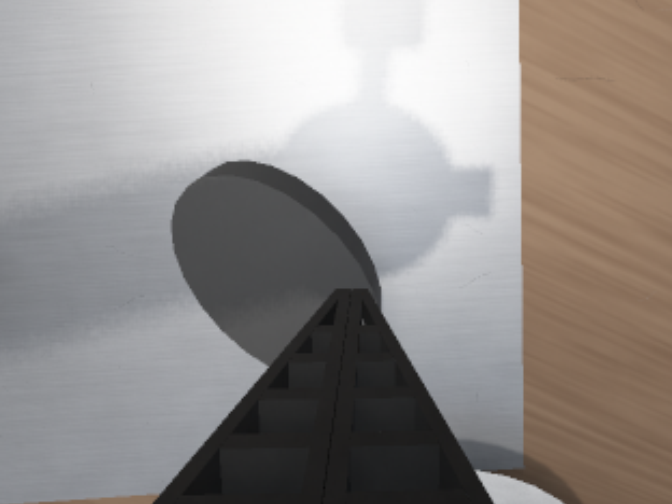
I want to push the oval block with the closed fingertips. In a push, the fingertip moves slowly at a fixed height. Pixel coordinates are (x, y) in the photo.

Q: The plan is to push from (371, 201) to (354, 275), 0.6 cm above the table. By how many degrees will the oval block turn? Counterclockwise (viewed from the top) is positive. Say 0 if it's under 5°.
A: -23
